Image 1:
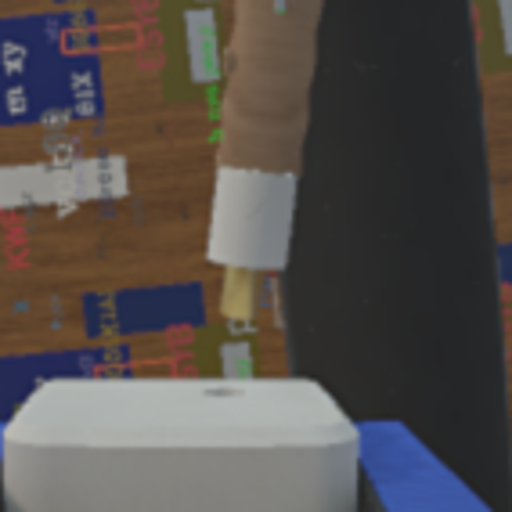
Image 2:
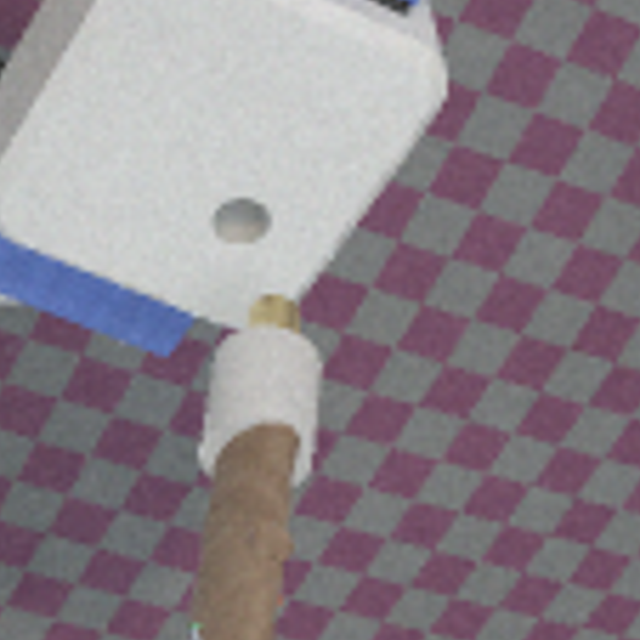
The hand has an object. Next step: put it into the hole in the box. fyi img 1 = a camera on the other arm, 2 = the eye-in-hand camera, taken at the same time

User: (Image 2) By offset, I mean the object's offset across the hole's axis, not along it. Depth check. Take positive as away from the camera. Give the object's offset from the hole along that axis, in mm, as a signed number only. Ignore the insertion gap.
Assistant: +3.2

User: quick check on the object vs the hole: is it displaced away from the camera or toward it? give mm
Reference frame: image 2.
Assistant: away from the camera, 3.2 mm

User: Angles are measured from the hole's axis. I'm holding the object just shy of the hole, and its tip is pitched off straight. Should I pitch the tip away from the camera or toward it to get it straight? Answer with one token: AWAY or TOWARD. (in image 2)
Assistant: AWAY

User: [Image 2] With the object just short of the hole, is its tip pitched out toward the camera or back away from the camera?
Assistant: Out toward the camera

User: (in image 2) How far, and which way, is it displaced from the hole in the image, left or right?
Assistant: 2.0 mm right

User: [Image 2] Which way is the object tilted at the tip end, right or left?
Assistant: Right

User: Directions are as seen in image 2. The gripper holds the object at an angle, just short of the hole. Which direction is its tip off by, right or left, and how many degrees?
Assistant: Right, 8 degrees

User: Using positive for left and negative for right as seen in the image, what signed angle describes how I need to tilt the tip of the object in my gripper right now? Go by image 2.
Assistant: 8°
